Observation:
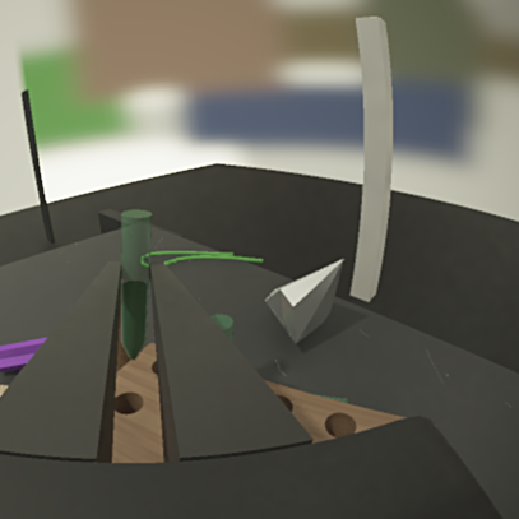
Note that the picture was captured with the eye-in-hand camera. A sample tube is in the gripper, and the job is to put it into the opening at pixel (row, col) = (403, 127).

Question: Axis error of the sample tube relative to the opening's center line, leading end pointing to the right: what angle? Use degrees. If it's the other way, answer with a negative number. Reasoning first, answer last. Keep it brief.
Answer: Leading end at (133, 359)
50 mm back along its center line: (135, 276)
If it were straight, that would be at (120, 277)
The difference has a component of 14.7 px to the right
At about 2.12 px/mm, that's 14.7 / 2.12 = 6.9 mm
Its top leans asin(6.9 / 50) = 8° that way, so its leading end points to the left
=> -8
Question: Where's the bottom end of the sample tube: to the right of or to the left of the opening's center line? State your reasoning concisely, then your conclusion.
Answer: Leading end at (133, 359), opening at (127, 403)
Gap along the axis ≈ 19.5 mm
Pushed straight in, it lands at (137, 384)
Its miss has a component of 12.4 px to the right
Scale that way ≈ 1.8 px/mm
Offset = 12.4 / 1.8 = 6.9 mm
=> Right
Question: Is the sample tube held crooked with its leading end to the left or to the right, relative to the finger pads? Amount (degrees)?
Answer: 2° left
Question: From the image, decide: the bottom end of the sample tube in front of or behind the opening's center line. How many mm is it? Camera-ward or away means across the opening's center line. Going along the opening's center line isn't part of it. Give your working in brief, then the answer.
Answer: Leading end at (133, 359), opening at (127, 403)
Gap along the axis ≈ 19.5 mm
Pushed straight in, it lands at (137, 384)
Its miss has a component of 17.1 px away from the viewer
Scale that way ≈ 1.24 px/mm
Offset = 17.1 / 1.24 = 13.8 mm
=> 13.8 mm behind
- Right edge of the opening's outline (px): (143, 400)
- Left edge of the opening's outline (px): (112, 405)
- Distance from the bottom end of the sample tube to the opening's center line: 15.4 mm
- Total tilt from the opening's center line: 8°
